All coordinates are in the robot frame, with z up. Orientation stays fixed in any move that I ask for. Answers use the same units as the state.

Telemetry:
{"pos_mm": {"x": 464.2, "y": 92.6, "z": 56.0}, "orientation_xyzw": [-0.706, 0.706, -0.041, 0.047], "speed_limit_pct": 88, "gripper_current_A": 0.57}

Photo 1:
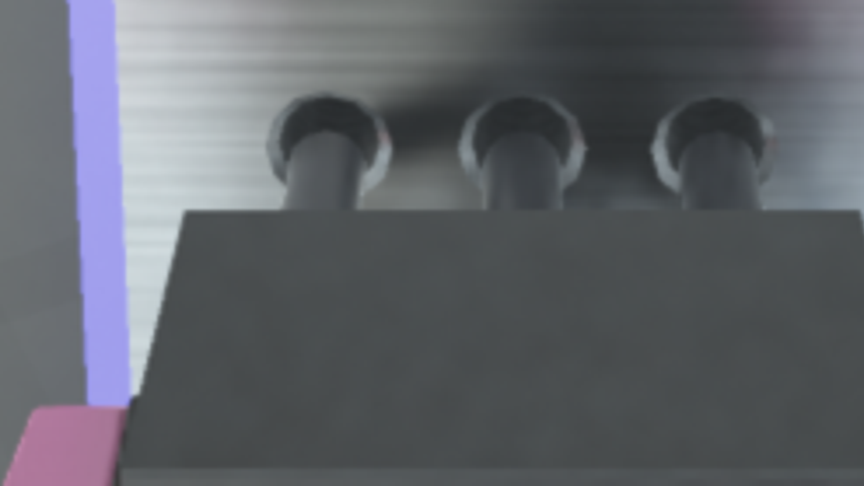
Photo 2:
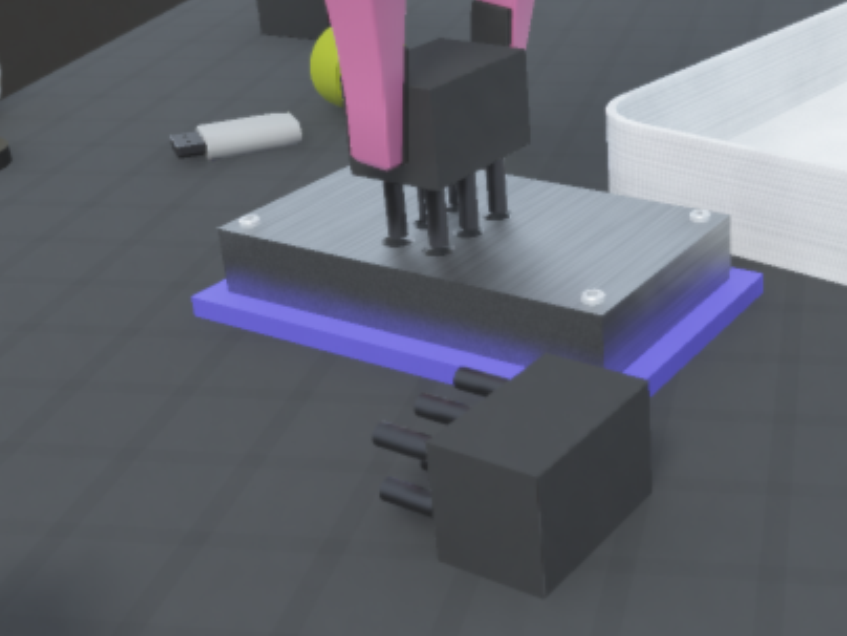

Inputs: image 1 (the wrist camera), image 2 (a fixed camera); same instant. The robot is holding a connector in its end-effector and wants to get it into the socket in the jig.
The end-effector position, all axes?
{"x": 464.2, "y": 92.6, "z": 56.0}
